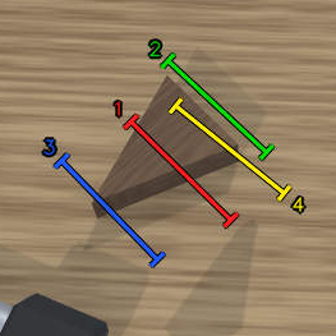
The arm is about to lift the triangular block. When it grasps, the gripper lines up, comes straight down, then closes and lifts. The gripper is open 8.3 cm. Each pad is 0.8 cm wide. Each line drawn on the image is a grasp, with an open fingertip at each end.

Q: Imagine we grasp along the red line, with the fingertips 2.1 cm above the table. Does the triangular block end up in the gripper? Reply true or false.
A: true
